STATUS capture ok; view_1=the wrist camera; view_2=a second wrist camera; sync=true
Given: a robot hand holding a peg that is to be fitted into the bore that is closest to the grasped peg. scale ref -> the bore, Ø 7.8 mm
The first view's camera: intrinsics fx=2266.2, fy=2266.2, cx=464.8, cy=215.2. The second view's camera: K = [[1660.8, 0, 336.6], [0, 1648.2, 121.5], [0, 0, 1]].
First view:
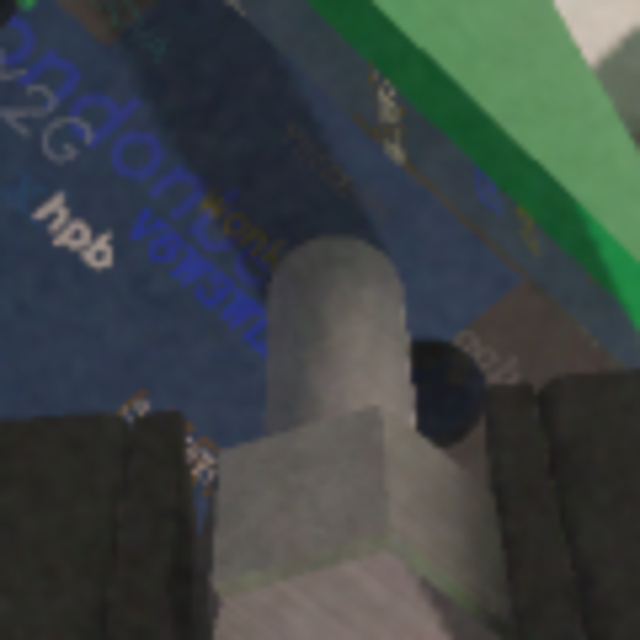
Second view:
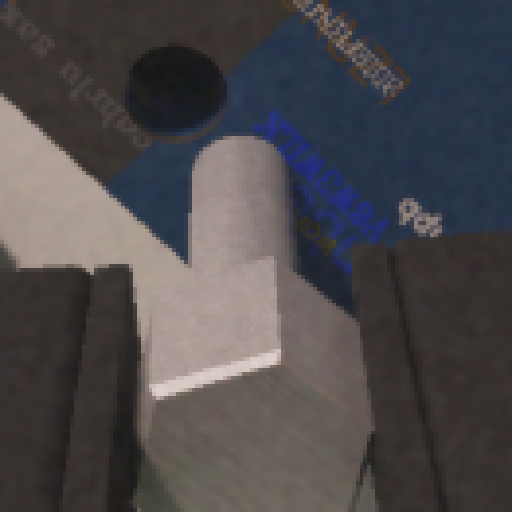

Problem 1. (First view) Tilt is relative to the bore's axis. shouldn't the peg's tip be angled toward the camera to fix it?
yes

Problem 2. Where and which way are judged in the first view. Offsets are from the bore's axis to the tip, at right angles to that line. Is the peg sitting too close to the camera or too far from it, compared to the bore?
Too close

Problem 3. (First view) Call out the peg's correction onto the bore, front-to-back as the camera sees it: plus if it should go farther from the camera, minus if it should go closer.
+7.2 mm

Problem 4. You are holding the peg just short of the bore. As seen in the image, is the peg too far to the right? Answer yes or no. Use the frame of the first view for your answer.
No

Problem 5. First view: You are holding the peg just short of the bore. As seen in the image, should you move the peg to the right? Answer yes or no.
Yes

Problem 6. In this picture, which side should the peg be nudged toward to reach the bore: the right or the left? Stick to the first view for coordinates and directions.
It should be nudged toward the right.
